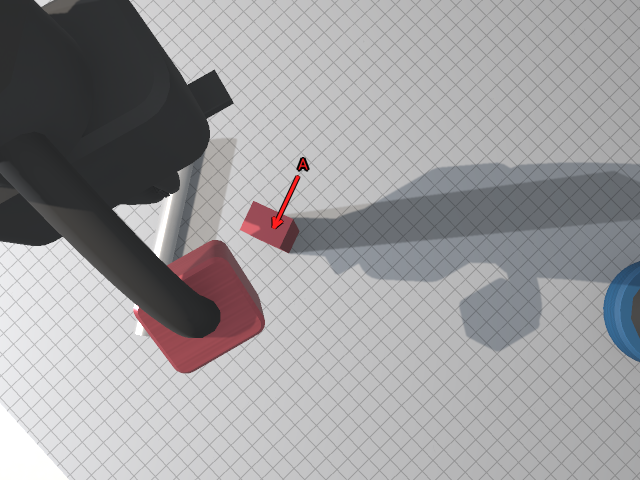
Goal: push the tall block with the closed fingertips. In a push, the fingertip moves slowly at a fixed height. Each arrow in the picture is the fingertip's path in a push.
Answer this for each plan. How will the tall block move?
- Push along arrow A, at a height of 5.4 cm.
It starts to tip over.
